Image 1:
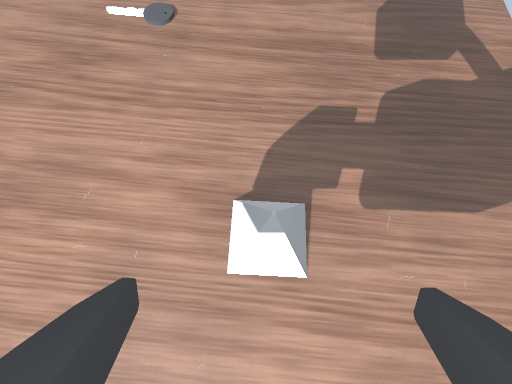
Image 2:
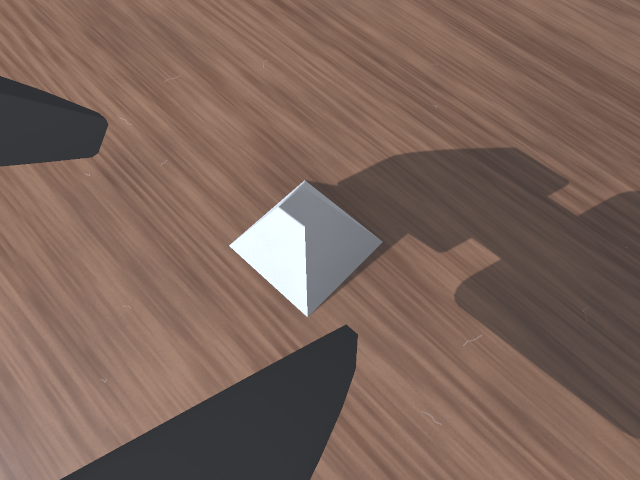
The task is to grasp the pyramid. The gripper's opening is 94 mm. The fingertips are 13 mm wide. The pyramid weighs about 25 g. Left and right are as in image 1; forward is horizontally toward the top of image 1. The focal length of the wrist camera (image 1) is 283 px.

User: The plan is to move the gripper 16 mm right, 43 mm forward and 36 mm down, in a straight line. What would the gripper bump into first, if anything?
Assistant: Nothing
